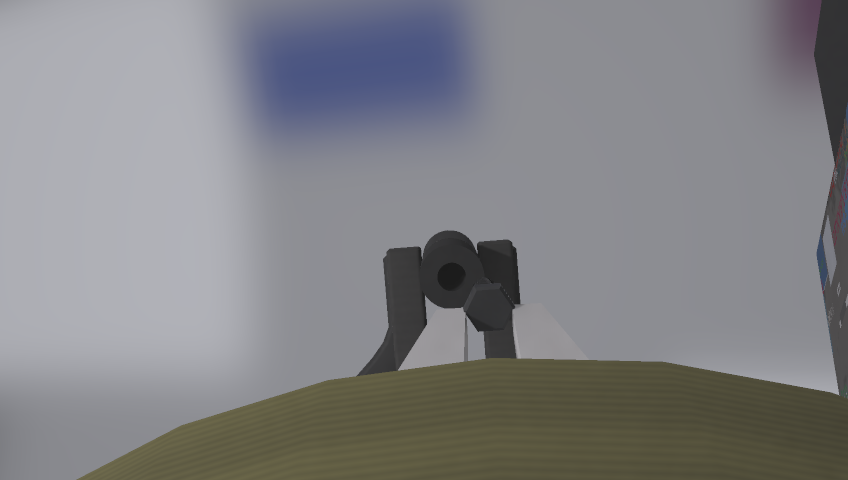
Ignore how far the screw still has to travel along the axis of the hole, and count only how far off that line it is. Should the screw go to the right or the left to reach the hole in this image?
The left
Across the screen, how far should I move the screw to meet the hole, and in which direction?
6 mm to the left
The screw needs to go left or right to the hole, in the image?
Left
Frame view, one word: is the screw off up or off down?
down
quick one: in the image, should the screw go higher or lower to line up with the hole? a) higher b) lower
a
